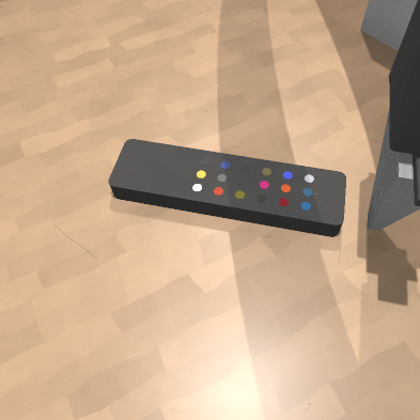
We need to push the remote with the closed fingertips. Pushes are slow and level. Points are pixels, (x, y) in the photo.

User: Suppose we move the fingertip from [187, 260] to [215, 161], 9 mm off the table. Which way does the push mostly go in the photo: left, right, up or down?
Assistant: up

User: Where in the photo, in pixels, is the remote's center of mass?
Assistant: [227, 185]

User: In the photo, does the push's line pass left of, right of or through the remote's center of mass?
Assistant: Left of it

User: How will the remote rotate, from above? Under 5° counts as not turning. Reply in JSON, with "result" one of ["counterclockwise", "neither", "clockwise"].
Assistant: {"result": "clockwise"}
